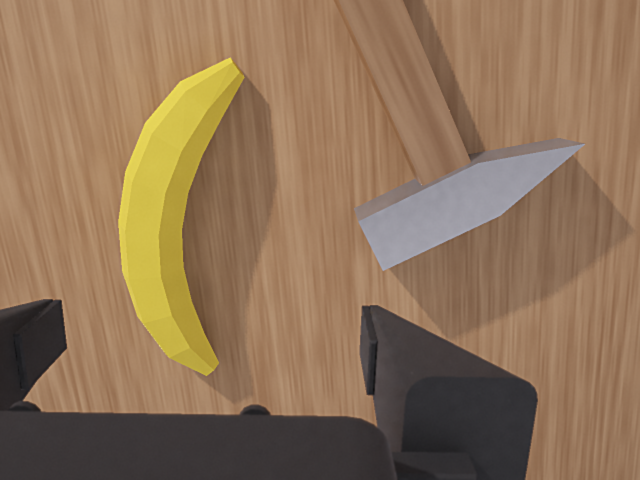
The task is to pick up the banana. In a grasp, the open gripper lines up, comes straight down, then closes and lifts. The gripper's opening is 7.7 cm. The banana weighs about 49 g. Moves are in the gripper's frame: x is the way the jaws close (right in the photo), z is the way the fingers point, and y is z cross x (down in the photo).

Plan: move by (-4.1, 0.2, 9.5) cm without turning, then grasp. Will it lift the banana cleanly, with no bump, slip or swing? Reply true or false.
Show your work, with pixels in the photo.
Open fingertips: (66, 230) and (245, 234)
Their height above the table: 0.8 cm
Way in: clear.
The fingers overlap it by 1.5 cm from their tips.
Width at the pads: 2.7 cm
Once gripped, the pads press on it about 5° from head-on.
Weight: about 49 g
Center of mass: (167, 227), 0.7 cm horizontally from the middle of where it's gripped
The pads can hold that.
Answer: true

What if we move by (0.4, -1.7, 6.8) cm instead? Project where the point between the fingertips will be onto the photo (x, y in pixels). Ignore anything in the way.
(253, 206)

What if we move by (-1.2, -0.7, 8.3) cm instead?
(220, 221)

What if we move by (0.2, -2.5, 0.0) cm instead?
(218, 233)

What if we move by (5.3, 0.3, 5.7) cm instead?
(385, 269)
